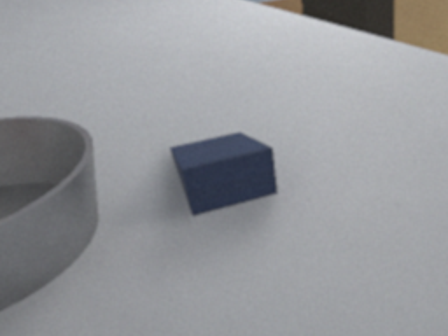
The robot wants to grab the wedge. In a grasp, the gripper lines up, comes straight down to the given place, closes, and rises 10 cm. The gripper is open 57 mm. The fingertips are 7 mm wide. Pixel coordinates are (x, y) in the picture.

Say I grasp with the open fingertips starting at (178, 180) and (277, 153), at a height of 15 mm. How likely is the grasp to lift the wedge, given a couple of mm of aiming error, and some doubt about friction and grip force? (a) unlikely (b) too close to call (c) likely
c
